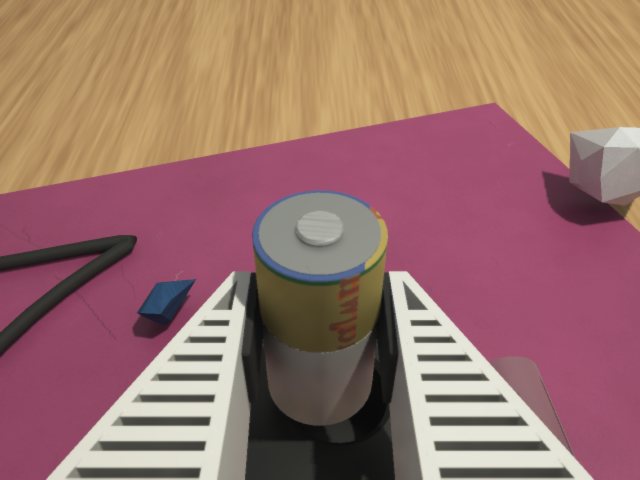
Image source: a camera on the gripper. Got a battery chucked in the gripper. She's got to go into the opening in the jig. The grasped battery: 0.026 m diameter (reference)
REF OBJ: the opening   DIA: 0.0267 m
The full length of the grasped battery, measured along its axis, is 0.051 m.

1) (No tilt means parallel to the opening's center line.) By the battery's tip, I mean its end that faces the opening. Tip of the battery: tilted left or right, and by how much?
Right by 2°
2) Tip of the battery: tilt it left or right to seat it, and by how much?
Left by 2°
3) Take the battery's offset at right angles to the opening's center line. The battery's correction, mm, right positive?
4.6 mm
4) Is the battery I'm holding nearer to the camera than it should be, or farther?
It's nearer than it should be.
